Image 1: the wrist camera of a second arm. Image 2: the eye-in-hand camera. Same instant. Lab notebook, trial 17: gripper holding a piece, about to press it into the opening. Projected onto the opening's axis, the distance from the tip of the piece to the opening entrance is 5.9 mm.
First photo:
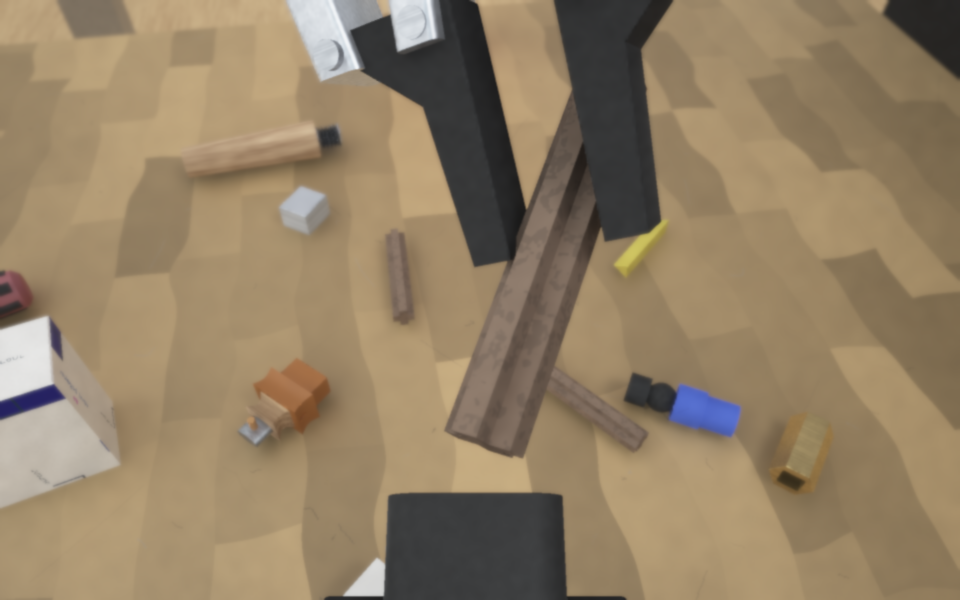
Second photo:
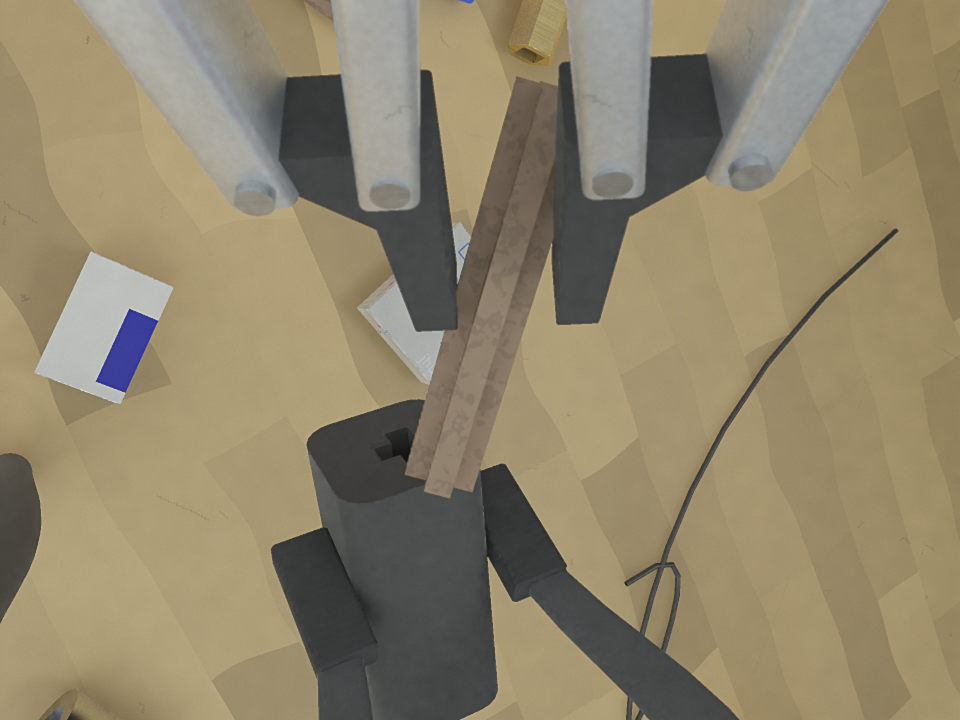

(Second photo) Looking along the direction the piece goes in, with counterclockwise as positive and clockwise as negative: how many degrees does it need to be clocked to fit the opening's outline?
30°
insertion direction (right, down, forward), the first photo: [0.00, 0.94, -0.35]
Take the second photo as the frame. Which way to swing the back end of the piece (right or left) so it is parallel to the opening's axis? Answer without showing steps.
left
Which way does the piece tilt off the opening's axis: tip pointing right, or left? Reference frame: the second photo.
left
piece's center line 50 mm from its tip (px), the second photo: (528, 182)
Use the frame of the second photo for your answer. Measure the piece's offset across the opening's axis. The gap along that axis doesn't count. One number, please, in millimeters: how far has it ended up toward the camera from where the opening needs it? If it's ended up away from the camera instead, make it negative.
+19.7 mm
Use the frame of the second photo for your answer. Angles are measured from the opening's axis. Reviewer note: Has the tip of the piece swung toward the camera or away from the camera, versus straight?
The tip has swung 4° toward the camera.
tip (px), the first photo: (482, 444)
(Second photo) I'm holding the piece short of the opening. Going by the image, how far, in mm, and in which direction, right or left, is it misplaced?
4.8 mm, right
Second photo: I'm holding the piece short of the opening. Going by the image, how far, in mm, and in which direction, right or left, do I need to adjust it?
4.8 mm, left
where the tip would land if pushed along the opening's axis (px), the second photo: (442, 505)
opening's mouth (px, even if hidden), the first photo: (494, 499)
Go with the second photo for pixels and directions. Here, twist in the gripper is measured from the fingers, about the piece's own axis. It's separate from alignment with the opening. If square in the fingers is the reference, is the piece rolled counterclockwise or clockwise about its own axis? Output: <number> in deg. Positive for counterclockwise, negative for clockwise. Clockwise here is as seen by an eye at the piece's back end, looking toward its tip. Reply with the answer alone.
-1
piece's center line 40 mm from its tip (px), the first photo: (569, 201)
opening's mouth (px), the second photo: (407, 442)
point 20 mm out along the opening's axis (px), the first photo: (493, 381)
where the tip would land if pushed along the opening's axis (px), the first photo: (482, 487)
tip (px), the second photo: (439, 476)
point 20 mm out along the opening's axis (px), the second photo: (395, 347)
